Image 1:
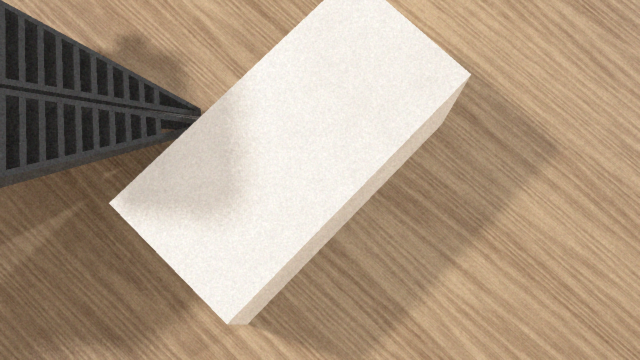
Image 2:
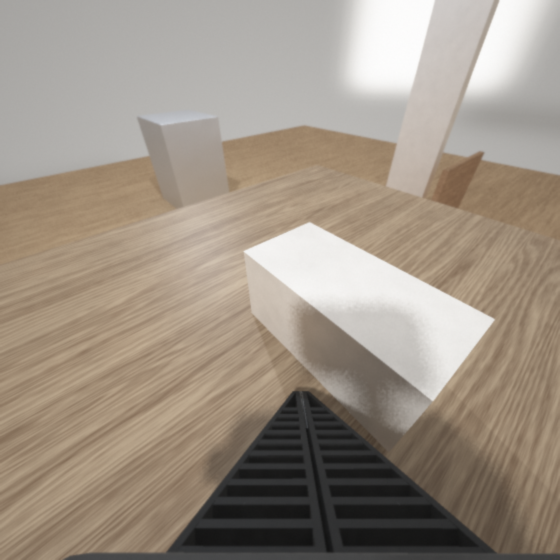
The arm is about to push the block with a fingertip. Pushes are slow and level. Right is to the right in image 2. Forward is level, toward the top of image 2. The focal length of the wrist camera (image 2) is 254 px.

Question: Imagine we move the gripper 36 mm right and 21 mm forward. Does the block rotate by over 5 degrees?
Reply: Yes

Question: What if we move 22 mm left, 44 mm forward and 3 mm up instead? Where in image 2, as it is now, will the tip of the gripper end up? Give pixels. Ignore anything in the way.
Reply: [266, 335]
